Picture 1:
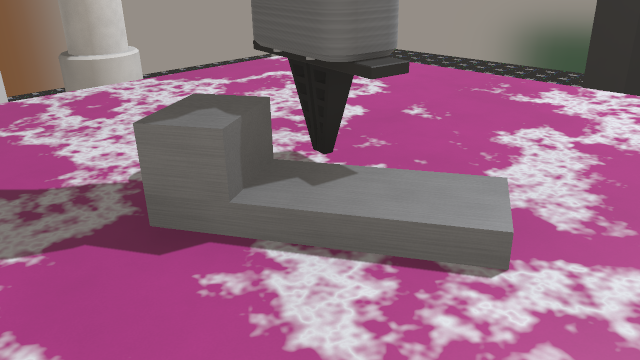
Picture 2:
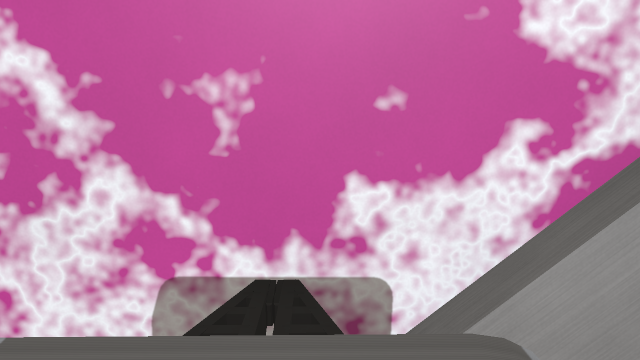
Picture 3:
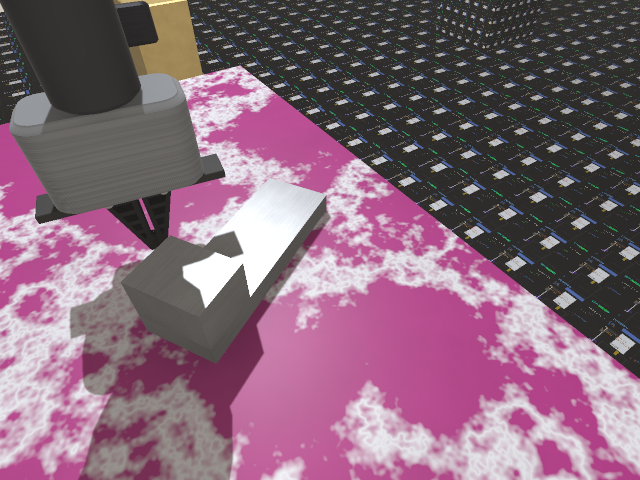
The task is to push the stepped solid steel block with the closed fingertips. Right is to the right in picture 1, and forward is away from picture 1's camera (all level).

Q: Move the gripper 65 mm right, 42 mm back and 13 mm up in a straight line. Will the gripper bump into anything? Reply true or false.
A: false
